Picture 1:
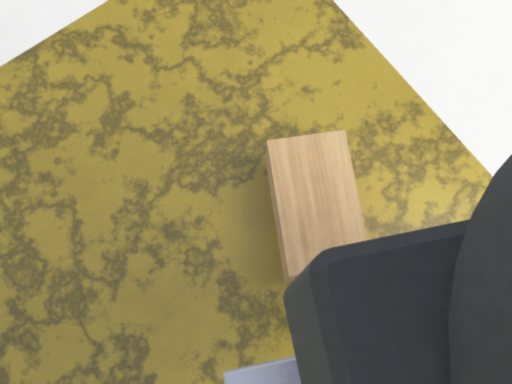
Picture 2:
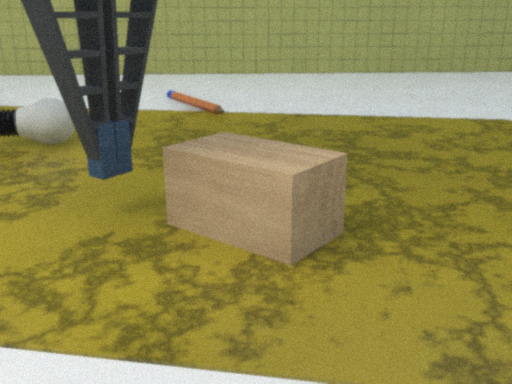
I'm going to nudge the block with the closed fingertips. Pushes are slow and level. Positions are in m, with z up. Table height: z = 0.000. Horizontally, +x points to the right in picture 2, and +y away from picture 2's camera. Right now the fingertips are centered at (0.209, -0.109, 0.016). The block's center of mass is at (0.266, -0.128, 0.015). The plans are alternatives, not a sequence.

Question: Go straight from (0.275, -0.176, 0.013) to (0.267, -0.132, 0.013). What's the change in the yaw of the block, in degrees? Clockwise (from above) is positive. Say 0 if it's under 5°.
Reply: -30

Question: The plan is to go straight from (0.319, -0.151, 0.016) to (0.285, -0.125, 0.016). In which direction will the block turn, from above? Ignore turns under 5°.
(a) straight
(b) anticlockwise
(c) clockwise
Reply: b

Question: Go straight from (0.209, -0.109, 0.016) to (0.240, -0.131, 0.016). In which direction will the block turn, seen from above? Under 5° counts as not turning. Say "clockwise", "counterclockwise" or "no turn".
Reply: counterclockwise

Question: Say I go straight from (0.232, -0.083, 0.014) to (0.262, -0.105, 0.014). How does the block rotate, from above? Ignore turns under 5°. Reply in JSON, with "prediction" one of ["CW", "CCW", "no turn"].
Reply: {"prediction": "CW"}

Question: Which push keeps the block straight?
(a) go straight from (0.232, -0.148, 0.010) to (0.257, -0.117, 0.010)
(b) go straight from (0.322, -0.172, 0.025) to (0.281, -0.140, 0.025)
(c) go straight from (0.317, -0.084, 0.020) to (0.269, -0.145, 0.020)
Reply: (b)

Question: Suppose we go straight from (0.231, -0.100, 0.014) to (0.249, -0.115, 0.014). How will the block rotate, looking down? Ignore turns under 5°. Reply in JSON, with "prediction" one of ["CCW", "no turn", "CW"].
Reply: {"prediction": "no turn"}
